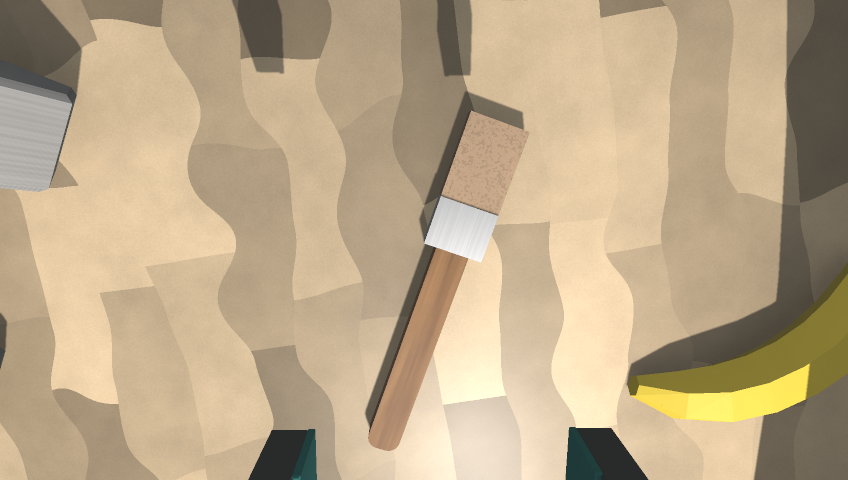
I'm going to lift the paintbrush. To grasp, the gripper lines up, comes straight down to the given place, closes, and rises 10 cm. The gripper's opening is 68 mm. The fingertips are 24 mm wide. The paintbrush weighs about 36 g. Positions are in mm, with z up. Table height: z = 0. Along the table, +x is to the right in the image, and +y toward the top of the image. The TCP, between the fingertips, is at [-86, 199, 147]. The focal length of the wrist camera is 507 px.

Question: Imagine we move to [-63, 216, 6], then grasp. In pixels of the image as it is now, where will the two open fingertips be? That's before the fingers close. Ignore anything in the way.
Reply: [404, 275] and [530, 276]

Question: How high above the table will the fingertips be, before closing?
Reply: 6 mm

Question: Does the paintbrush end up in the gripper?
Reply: Yes.
